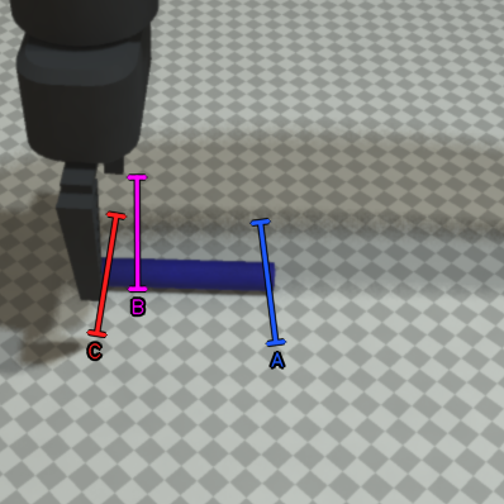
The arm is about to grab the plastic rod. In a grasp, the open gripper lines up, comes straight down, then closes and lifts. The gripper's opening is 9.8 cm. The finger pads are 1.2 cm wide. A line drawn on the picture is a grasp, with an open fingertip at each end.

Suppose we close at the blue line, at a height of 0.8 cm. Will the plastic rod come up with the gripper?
Yes
